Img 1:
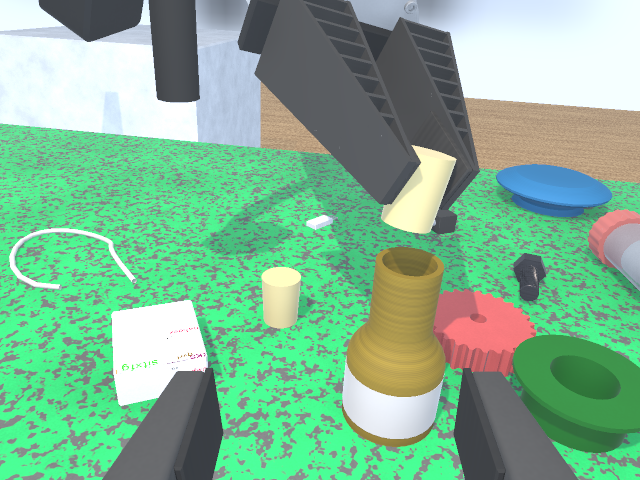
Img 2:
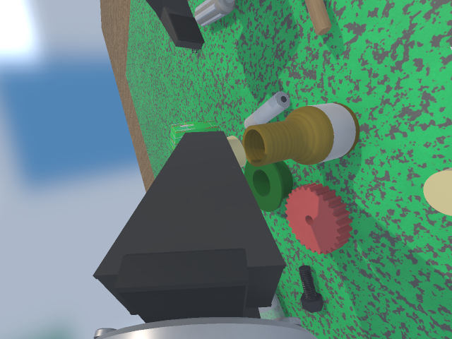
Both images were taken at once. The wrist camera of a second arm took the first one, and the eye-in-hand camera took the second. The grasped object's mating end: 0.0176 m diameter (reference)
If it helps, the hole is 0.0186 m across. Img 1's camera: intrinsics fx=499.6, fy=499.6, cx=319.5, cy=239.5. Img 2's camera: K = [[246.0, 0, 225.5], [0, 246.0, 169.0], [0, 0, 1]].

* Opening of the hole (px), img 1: [409, 262]
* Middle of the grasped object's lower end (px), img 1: [405, 223]
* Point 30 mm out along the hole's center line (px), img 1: [422, 177]
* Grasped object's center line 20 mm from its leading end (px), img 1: [423, 164]
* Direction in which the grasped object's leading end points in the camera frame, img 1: [-0.22, 0.92, 0.33]
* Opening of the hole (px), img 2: [253, 146]
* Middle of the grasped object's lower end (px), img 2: [237, 151]
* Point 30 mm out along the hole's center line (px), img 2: [204, 156]
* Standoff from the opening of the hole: 13 mm
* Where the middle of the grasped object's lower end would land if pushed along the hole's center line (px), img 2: [257, 147]
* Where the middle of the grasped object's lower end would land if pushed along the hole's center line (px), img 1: [400, 258]

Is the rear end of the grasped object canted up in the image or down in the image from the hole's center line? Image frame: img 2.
Down

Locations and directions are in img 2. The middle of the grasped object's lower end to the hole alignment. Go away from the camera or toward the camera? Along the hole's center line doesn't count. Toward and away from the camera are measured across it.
Away

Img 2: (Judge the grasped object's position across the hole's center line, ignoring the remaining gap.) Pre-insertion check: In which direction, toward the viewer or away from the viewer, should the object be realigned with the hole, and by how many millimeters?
Away from the viewer, 3 mm

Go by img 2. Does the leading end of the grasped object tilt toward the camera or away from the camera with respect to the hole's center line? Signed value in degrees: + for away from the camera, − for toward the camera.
-6

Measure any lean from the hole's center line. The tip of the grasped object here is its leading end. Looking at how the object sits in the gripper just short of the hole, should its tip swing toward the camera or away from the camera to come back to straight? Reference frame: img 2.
Its tip should swing 6° away from the camera.

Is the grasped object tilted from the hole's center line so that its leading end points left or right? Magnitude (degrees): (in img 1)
Left, 8 degrees
